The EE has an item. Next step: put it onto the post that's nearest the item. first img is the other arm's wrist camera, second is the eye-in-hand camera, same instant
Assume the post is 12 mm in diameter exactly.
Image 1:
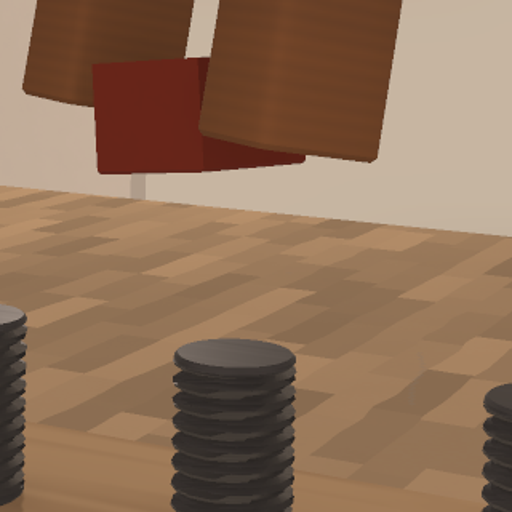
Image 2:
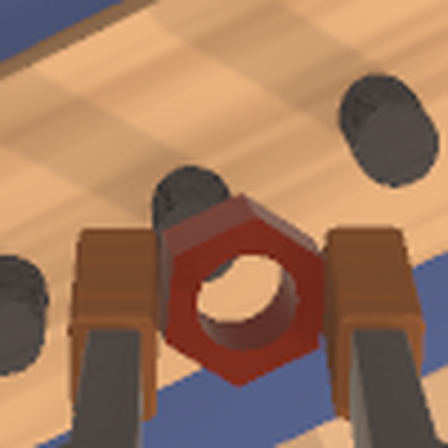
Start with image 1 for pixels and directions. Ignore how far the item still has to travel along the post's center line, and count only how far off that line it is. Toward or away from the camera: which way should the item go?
Toward the camera
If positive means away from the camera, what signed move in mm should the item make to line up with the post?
-1.8 mm
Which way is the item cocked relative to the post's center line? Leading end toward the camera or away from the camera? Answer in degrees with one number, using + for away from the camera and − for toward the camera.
-5
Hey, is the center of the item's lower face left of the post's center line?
yes
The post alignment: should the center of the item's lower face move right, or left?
right
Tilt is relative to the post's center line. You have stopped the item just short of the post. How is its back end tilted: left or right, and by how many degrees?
Left, 4°
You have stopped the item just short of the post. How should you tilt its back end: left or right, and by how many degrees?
Right, 4°
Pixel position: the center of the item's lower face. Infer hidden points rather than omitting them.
[200, 166]
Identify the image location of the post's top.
[234, 352]
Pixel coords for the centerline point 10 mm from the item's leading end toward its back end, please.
[194, 61]
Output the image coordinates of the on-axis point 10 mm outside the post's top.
[236, 246]
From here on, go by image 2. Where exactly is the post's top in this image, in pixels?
[197, 244]
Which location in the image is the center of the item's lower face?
[232, 275]
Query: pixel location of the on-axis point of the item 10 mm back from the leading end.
[247, 303]
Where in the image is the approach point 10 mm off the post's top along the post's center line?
[201, 269]
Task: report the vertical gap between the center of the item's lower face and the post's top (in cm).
1.73 cm
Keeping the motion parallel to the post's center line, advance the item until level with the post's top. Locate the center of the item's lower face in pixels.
[224, 232]
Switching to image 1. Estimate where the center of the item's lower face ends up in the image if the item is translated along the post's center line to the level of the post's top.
[196, 346]
